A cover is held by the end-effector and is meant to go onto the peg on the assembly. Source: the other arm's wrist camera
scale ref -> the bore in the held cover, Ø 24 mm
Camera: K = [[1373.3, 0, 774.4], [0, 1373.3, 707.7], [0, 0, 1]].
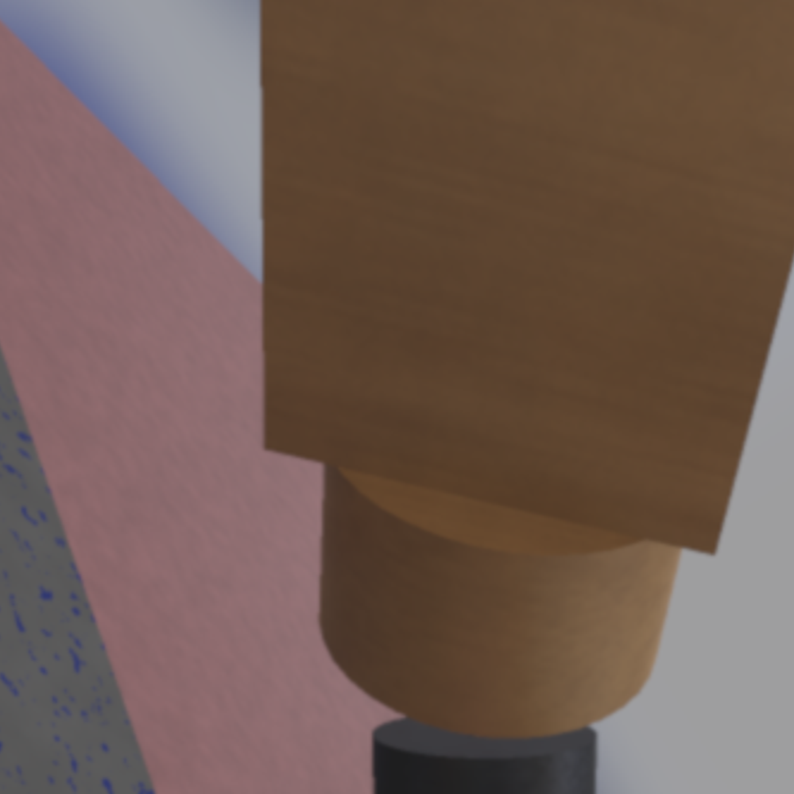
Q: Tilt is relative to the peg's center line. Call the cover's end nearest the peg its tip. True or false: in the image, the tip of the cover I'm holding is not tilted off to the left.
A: False
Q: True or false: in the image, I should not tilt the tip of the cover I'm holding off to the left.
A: True
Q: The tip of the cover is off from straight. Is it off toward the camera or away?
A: away
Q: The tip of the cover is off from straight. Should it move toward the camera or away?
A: toward
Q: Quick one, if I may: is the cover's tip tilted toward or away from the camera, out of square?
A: Away
